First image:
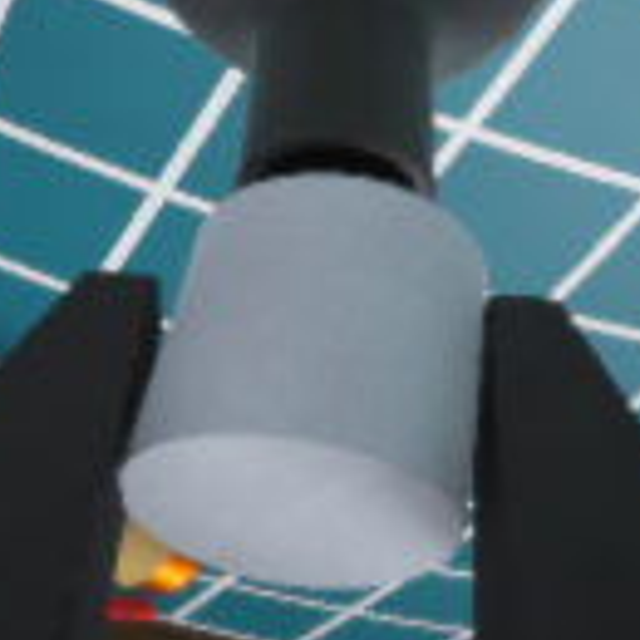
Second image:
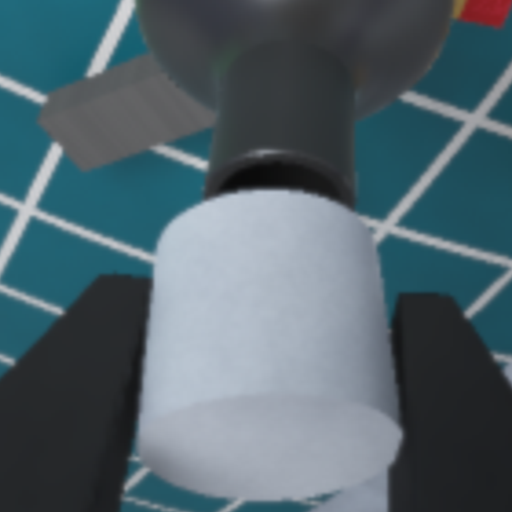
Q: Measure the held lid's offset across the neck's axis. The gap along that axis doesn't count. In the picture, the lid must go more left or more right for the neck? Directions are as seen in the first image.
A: More left

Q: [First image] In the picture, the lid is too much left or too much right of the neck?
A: Too much right

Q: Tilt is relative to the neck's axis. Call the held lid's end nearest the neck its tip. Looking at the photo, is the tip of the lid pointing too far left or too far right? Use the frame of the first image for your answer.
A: It's pointing too far right.

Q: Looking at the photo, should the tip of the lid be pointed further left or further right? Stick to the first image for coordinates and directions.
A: It should be pointed further left.

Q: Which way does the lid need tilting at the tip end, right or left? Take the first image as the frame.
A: Left
